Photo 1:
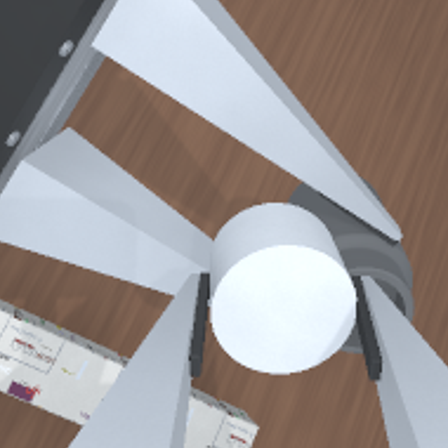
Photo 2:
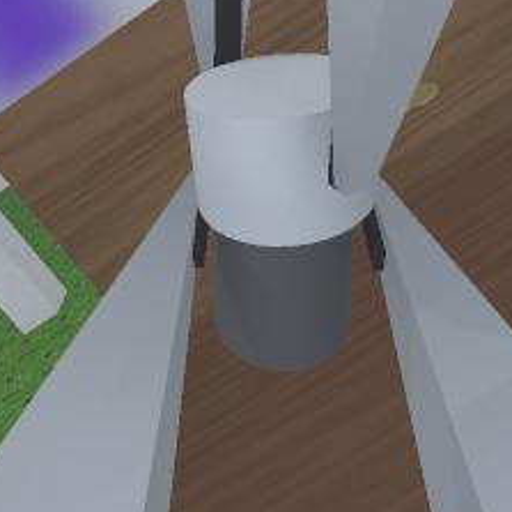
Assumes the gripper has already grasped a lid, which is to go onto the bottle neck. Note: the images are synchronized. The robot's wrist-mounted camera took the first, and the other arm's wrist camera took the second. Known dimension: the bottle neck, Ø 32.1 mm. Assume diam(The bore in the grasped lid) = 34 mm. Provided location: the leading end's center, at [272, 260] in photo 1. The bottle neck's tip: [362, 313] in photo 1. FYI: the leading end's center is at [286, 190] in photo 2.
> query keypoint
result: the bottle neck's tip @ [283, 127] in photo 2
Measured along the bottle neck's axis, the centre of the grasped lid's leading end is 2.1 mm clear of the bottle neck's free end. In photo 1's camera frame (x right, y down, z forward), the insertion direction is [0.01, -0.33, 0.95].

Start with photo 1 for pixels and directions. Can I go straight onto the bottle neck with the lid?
Not yet. Tilt the lid's rear end 5 deg left and 3 deg farther from the camera, pivoting on its leading end. Move the lid 23 mm right and 25 mm farther from the camera. Then slide it straight on.
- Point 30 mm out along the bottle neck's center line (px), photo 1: [385, 393]
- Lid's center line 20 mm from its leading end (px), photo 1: [282, 302]
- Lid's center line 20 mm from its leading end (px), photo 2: [277, 100]
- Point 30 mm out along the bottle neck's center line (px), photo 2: [285, 19]
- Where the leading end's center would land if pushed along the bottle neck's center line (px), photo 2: [286, 200]
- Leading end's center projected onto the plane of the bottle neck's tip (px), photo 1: [272, 256]
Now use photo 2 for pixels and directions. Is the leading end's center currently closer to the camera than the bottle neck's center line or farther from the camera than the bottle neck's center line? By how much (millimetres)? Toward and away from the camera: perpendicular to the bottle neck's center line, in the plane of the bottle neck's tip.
Closer, 34 mm
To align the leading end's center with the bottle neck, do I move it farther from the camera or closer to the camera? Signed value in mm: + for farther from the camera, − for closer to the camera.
34
